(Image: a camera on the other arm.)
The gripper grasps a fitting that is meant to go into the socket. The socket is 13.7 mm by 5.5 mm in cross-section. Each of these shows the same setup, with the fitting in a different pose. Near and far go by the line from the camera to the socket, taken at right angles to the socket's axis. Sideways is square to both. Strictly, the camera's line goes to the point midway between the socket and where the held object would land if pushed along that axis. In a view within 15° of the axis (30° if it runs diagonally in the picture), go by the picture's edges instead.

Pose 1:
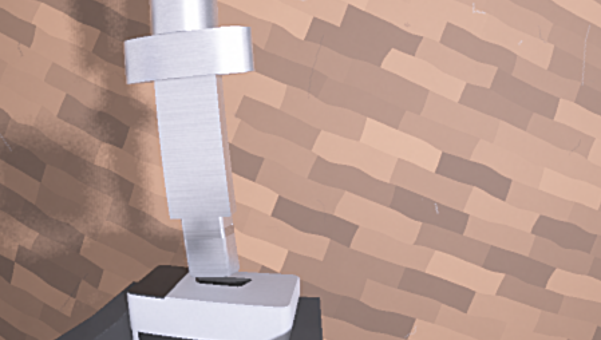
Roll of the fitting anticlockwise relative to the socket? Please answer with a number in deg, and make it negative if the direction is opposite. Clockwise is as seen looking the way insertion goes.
0
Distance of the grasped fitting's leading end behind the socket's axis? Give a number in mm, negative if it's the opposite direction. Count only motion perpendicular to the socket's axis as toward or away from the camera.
-0.3
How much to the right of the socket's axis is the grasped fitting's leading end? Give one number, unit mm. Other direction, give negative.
-2.2
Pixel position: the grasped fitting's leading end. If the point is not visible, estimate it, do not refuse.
(212, 273)
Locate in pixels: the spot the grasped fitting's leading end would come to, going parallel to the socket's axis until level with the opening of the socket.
(213, 281)

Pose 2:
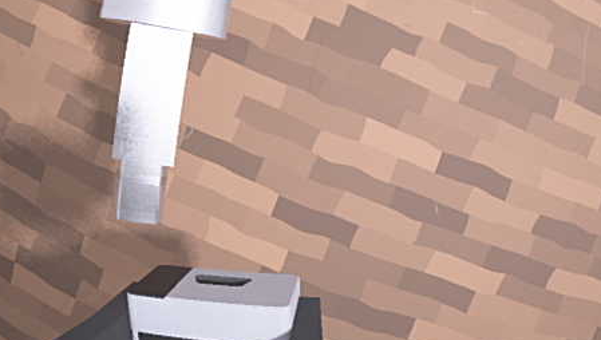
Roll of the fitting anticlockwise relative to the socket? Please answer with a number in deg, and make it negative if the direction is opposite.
21
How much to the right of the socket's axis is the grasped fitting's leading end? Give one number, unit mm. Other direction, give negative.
-21.1
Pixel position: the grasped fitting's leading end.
(137, 219)
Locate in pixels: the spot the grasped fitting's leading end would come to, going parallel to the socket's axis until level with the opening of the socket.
(140, 272)

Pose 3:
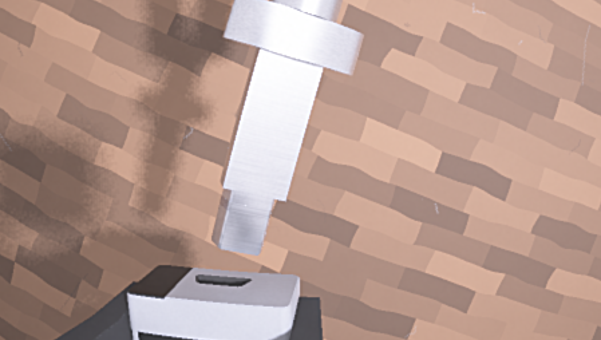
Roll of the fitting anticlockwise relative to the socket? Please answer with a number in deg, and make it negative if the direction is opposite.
22
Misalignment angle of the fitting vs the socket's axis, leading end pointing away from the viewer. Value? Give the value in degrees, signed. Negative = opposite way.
4
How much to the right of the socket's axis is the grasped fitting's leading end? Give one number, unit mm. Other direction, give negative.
4.4
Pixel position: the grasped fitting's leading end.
(237, 248)
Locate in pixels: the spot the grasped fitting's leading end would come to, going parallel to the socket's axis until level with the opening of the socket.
(238, 281)

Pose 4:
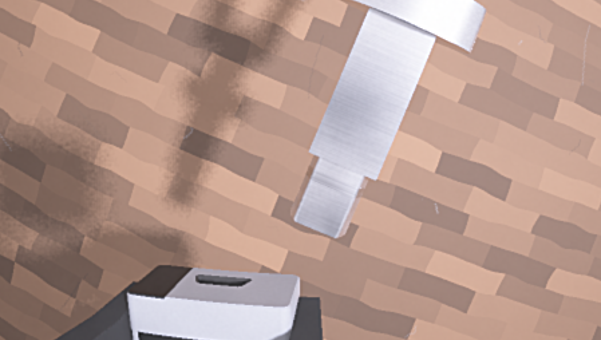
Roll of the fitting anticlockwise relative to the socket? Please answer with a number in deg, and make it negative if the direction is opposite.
0
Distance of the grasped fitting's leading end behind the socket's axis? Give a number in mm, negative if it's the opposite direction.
-13.5
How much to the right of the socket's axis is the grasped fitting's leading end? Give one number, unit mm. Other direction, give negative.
22.7
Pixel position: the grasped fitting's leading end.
(316, 227)
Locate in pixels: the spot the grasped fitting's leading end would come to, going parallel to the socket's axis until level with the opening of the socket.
(315, 300)

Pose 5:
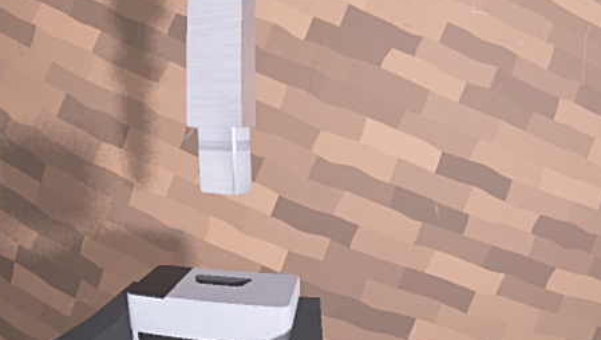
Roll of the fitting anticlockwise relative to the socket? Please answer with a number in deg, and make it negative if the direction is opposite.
-20
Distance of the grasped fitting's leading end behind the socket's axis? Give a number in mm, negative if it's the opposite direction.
-4.6
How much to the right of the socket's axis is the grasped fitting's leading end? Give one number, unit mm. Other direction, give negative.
0.9
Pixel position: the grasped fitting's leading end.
(222, 191)
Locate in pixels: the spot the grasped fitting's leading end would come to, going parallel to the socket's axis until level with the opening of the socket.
(225, 287)

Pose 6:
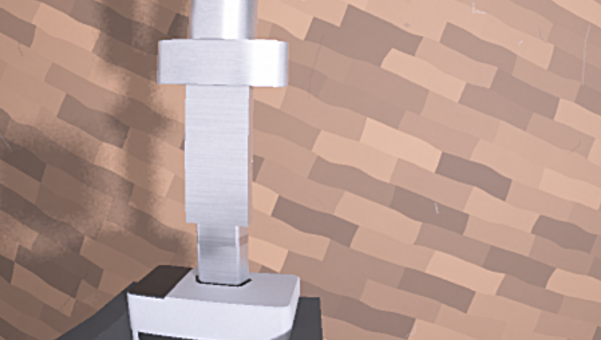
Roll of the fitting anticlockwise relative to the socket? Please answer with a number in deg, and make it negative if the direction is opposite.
0
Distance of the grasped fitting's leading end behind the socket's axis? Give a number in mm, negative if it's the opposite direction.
0.0
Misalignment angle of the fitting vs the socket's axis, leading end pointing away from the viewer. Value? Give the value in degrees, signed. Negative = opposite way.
0
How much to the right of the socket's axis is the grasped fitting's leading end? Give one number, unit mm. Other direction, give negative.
0.0
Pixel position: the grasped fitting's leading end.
(221, 280)
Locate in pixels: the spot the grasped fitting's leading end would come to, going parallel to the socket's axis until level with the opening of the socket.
(221, 280)

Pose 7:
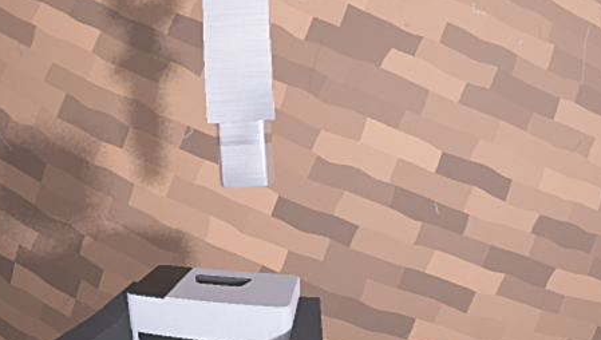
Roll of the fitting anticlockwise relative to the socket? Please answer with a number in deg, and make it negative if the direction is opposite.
6
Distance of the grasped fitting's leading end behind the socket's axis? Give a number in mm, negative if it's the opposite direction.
-3.9
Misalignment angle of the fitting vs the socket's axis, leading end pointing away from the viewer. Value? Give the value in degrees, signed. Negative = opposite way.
-3
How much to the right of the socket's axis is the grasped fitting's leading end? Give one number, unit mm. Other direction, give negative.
6.7
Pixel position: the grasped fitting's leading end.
(246, 186)
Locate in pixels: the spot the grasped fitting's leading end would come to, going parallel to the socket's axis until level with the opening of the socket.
(248, 285)

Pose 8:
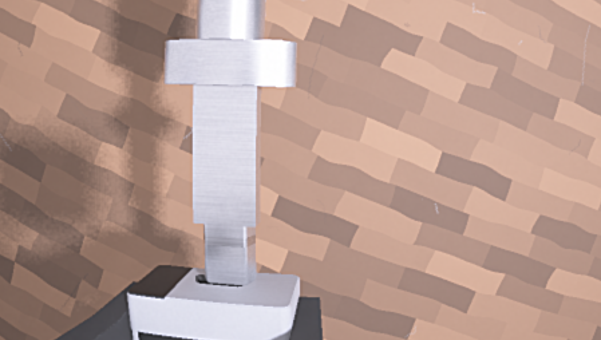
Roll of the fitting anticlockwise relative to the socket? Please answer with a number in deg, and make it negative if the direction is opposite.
0
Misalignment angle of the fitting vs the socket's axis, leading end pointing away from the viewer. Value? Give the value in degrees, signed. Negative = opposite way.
0
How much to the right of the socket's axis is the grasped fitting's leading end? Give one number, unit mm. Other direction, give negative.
1.9
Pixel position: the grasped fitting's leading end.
(228, 280)
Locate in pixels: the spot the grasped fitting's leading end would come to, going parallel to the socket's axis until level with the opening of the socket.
(228, 281)
